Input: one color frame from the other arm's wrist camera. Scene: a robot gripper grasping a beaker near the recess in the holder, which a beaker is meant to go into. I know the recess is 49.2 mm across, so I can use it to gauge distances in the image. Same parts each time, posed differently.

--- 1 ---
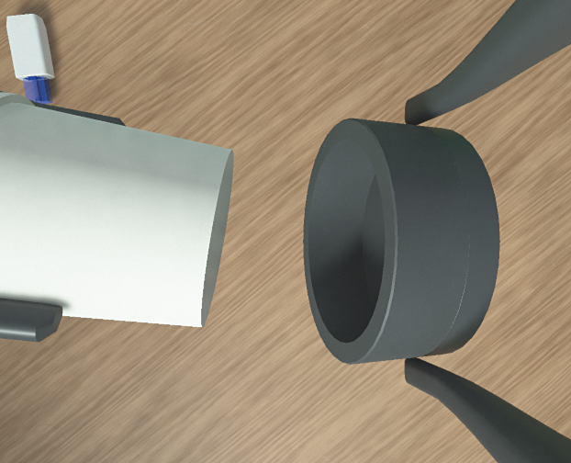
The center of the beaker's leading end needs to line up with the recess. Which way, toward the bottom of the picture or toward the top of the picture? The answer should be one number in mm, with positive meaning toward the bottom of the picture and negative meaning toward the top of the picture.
1

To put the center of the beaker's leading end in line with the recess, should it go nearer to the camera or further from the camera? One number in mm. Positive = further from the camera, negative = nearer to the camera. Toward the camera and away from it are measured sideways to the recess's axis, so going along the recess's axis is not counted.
7

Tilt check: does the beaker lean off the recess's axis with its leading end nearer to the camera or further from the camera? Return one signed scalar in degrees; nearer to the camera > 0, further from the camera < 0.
14

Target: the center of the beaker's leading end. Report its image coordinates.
[218, 237]

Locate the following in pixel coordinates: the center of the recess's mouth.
[340, 241]

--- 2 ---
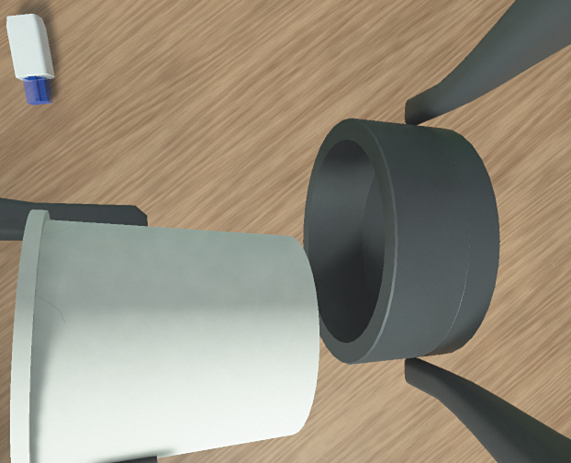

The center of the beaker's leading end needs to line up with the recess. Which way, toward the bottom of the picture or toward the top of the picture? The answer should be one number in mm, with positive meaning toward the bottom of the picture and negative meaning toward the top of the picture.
-19

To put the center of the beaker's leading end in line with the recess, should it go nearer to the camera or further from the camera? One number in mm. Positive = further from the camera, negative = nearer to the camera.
22

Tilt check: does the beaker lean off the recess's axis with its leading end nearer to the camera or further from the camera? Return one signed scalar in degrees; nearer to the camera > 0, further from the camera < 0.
-1

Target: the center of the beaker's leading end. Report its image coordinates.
[285, 332]

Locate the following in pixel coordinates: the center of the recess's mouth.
[340, 241]

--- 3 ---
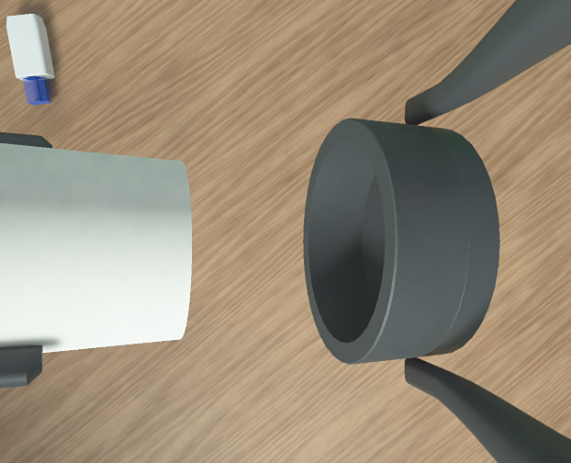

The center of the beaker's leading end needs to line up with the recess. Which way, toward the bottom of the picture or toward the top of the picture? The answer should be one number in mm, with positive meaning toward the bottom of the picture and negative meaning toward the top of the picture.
-2

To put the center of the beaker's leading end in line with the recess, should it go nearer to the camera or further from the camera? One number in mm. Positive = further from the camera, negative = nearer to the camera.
2

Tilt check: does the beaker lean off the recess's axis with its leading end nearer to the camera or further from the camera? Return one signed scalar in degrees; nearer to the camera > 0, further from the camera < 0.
0

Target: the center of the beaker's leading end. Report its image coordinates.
[179, 249]

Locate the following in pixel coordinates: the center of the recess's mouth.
[340, 241]

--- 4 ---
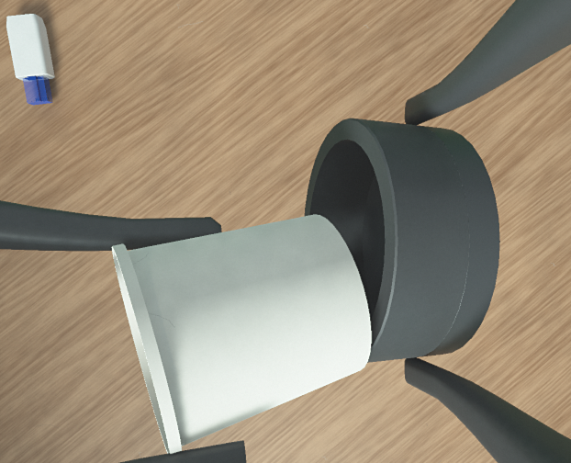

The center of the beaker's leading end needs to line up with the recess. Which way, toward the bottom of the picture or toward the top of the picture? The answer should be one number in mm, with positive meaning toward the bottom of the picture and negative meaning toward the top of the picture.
-12

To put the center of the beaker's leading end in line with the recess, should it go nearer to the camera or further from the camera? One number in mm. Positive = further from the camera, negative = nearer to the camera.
6

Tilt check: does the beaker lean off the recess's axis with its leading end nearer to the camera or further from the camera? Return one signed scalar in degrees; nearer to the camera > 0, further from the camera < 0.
0

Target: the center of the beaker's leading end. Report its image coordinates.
[332, 293]

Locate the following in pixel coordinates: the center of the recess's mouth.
[340, 241]

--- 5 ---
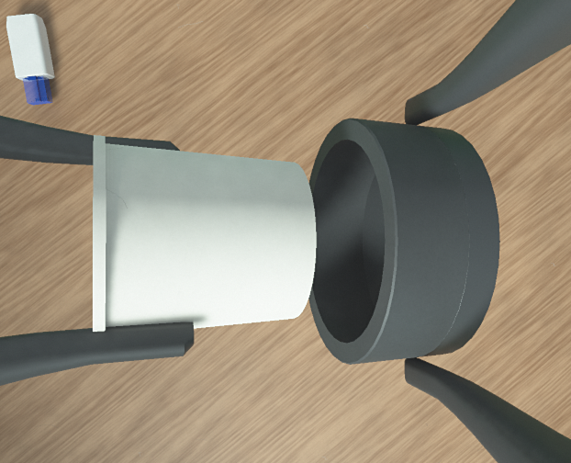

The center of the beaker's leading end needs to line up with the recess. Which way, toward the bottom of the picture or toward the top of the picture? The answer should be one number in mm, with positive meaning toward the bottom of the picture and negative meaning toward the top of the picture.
0

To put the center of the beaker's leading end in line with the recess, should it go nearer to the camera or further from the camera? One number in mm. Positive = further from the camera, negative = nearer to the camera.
-3

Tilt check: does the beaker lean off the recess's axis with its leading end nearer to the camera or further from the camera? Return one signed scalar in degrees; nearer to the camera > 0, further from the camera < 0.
0

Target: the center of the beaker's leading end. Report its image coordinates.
[290, 240]

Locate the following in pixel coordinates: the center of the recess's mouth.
[340, 241]
